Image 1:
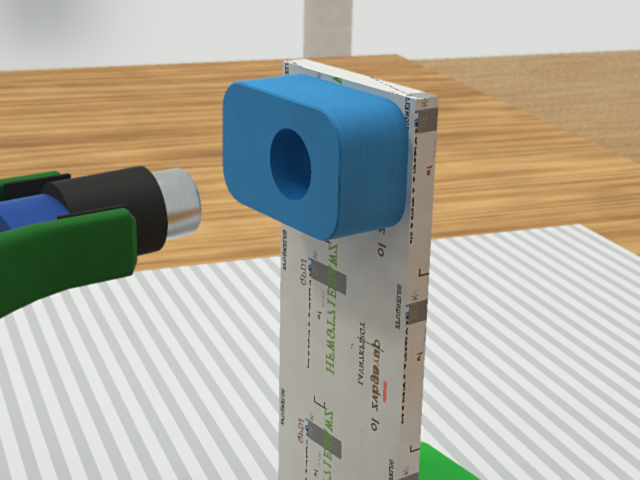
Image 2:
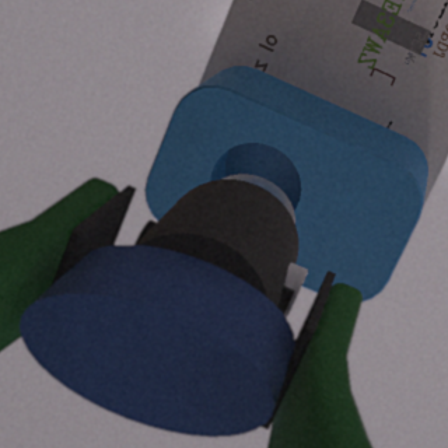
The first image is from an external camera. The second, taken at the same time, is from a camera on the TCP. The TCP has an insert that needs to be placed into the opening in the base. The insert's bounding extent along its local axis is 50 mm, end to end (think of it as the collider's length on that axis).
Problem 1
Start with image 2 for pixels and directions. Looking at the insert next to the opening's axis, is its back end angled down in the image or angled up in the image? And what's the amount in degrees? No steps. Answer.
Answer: up, 1°
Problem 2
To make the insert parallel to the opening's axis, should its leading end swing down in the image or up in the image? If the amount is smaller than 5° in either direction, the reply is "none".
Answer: none
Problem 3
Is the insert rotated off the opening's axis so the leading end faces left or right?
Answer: left
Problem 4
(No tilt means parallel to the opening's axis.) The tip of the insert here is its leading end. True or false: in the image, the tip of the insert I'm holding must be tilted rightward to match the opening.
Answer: True
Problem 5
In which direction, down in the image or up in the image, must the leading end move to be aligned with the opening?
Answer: down
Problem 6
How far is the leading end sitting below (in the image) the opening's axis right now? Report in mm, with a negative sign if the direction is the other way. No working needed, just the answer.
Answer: -4
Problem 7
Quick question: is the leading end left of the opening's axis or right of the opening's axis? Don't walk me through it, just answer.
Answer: right
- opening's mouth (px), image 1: [290, 164]
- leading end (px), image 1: [185, 200]
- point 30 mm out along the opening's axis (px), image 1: [192, 181]
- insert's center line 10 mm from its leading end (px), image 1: [150, 208]
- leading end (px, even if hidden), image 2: [246, 220]
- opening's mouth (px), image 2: [255, 186]
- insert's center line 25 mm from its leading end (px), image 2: [208, 278]
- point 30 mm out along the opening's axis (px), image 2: [213, 241]
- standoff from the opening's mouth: 30 mm
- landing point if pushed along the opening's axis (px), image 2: [283, 168]
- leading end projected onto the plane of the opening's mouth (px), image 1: [281, 183]
